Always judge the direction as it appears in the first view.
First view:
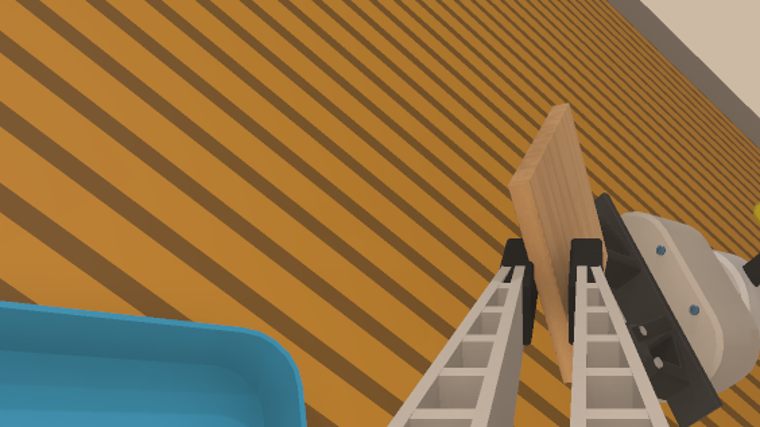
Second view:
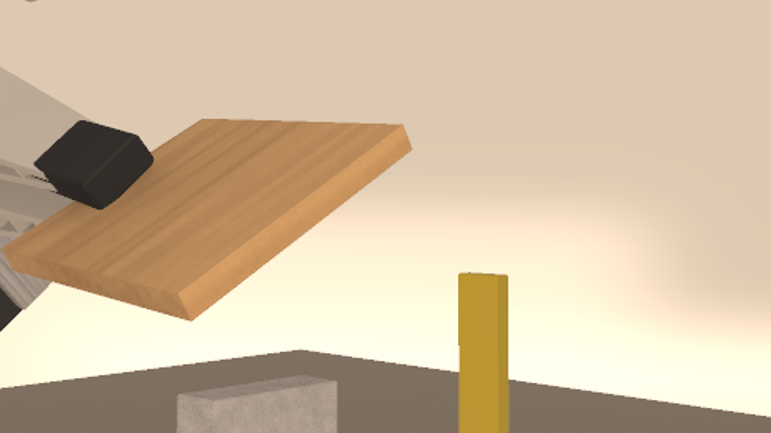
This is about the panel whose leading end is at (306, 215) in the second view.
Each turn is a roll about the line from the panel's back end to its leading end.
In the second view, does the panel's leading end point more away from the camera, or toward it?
Toward
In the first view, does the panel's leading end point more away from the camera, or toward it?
Away
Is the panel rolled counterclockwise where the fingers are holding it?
Yes
